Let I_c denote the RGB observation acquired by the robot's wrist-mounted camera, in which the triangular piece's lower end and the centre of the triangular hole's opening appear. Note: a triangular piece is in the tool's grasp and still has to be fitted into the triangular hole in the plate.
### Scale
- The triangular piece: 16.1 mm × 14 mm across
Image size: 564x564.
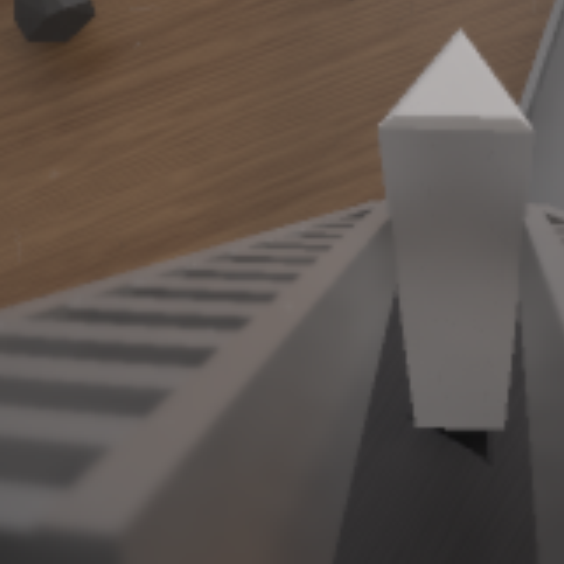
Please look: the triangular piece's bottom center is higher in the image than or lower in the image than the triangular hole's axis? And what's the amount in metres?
0.0001 m higher

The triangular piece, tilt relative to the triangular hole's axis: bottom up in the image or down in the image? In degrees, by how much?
8° down

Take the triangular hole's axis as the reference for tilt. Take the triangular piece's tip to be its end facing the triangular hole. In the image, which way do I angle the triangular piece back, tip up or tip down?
Tip up

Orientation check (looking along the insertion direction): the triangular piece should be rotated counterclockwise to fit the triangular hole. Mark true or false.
False

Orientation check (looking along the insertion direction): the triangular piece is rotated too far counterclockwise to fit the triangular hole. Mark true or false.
True

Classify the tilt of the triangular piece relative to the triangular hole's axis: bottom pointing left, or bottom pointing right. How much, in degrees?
2° left

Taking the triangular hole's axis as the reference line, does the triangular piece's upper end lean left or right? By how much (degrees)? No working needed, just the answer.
2° right

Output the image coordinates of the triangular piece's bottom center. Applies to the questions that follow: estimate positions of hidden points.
(460, 406)

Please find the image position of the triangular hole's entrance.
(462, 416)

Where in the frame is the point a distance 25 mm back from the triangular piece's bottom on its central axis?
(460, 352)

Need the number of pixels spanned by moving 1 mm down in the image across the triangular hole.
5.0

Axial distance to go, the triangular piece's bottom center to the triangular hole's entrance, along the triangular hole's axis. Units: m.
Can't tell exactly from nearly end-on: about 0.0000 to 0.0150 m. A side view would settle it.

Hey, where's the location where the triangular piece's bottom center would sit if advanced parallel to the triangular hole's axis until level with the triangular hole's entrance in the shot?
(462, 415)

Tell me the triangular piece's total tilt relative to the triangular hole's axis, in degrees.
8
